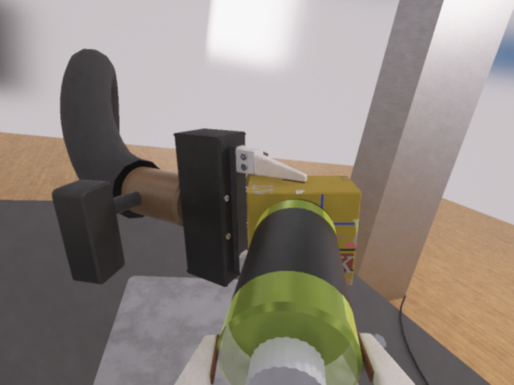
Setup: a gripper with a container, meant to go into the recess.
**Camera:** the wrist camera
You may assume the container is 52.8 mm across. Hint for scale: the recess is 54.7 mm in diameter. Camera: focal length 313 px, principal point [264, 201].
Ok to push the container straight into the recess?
No. Tilt the container's rear end 5.9° right, pivoting on its leading end. Shift the container 4 mm away from the camera. Then slide it straight in.
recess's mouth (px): [295, 236]
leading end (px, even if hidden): [295, 235]
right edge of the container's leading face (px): [332, 231]
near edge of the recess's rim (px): [288, 199]
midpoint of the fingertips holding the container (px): [287, 337]
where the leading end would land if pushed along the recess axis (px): [294, 231]
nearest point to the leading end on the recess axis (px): [295, 241]
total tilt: 5.9°
